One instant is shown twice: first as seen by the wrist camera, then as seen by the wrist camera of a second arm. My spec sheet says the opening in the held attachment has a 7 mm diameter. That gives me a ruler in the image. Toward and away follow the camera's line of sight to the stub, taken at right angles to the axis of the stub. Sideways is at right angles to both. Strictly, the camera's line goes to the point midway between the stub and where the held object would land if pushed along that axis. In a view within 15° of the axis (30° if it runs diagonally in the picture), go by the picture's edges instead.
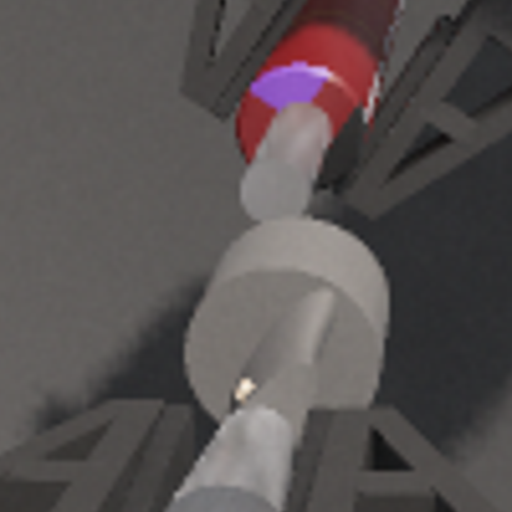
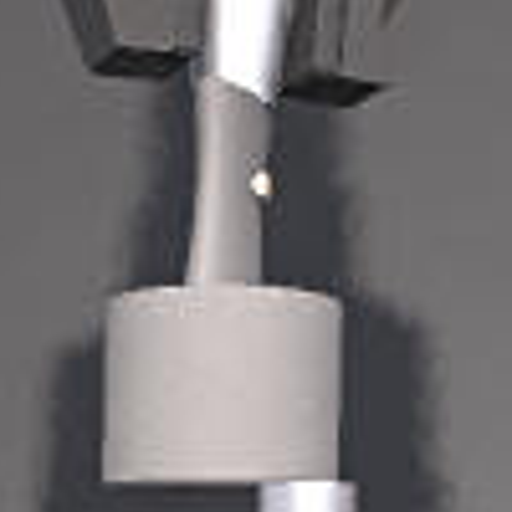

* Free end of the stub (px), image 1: (274, 193)
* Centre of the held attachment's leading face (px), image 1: (300, 302)
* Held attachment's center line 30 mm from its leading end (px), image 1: (254, 449)
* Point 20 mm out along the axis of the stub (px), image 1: (242, 271)
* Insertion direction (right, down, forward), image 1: [-0.03, -0.38, 0.93]
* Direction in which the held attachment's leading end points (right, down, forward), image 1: [-0.02, -0.37, 0.93]
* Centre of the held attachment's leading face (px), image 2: (220, 487)
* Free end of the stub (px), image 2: (307, 484)
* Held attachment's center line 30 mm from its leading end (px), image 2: (235, 90)
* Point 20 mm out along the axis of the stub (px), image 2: (314, 192)
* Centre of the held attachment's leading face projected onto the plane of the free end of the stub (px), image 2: (220, 490)
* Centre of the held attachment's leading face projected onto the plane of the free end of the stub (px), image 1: (300, 301)
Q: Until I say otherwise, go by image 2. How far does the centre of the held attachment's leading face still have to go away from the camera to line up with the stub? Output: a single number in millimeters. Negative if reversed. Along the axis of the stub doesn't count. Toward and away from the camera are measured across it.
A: -9.1
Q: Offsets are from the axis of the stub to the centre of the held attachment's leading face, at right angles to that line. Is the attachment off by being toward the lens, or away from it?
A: Away from the lens, 9.1 mm.
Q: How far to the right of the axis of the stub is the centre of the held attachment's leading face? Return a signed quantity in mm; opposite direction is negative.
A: -6.1
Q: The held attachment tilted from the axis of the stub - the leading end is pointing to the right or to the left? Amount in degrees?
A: 0°
